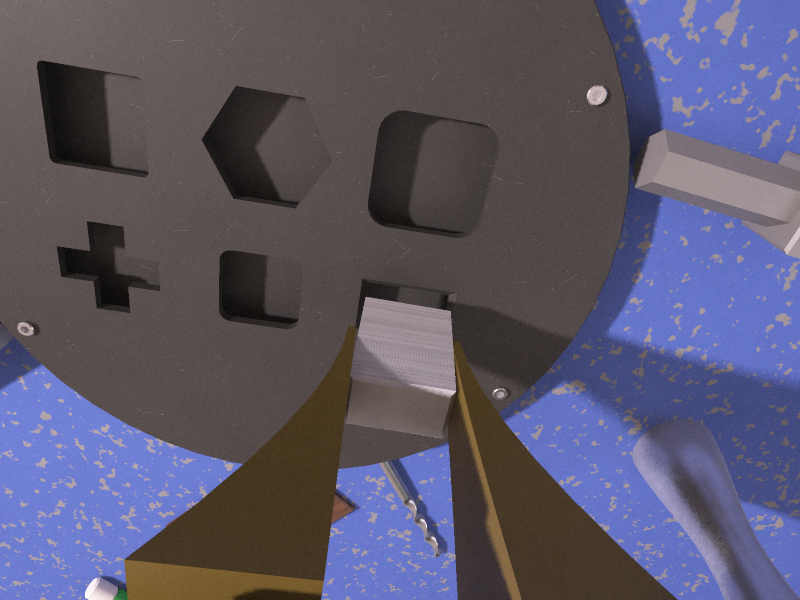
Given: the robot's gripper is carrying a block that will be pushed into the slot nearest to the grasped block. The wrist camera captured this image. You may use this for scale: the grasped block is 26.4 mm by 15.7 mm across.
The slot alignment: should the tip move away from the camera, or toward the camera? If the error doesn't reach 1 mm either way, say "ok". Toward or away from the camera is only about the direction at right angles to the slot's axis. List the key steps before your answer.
Tip at [404, 323], slot at [404, 312]
Gap along the axis ≈ 11.0 mm
Pushed straight in, it lands at [404, 306]
Its miss has a component of 6.2 px toward the camera
Scale that way ≈ 2.6 px/mm
Offset = 6.2 / 2.6 = 2.4 mm
=> Away
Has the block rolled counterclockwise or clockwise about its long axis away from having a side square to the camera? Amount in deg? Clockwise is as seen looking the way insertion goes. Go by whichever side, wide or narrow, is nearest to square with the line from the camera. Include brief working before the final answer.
Across its tip, its midline runs from [365, 317] to [442, 330]
Square to the camera, that would run from [365, 320] to [442, 326]
So it's rolled about 6° clockwise
=> Clockwise, 6°
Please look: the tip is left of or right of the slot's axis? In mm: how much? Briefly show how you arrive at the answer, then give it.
Tip at [404, 323], slot at [404, 312]
Gap along the axis ≈ 11.0 mm
Pushed straight in, it lands at [404, 306]
Its miss has a component of 0.8 px left
Scale that way ≈ 3.02 px/mm
Offset = 0.8 / 3.02 = 0.3 mm
=> Left, 0.3 mm
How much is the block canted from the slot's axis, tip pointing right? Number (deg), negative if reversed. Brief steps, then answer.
Tip at [404, 323]
30 mm back along its center line: [399, 382]
If it were straight, that would be at [404, 383]
The difference has a component of 4.6 px left
At about 3.75 px/mm, that's 4.6 / 3.75 = 1.2 mm
Its rear end leans asin(1.2 / 30) = 2° that way, so its tip points right
=> 2
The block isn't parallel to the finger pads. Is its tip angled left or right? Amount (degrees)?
Right, 2°
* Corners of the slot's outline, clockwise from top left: [367, 284], [450, 297], [439, 338], [361, 327]
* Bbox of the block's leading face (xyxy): [362, 298, 446, 348]
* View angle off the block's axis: 32°
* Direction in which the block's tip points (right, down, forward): [0.04, -0.49, 0.87]
